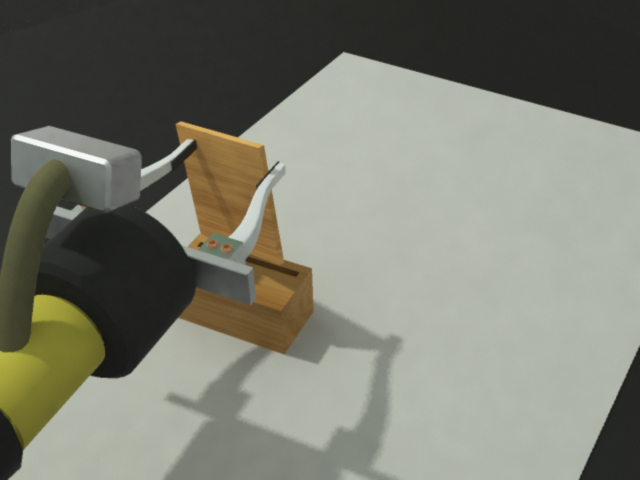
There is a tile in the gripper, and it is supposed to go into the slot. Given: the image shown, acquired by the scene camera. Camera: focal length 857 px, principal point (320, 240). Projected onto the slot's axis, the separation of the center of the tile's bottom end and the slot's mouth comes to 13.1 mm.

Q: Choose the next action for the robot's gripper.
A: Swing the tile's back end 5 deg right and 9 deg to the near side, pivoting on its leading end. Roll it 15 deg counterclockwise, as seen from its back end. Shift the tile 3.2 mm right and 4.3 mm to the far side. Then guide it straight in.
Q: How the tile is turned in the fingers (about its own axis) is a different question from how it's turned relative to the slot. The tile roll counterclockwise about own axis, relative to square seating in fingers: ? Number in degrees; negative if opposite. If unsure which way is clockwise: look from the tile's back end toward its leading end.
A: -16
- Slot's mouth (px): (247, 259)
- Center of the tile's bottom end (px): (240, 247)
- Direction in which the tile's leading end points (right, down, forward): [0.12, 0.85, 0.51]
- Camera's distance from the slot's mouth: 53.1 cm
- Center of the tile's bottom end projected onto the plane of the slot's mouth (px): (242, 264)
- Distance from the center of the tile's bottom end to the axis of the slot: 5.3 mm
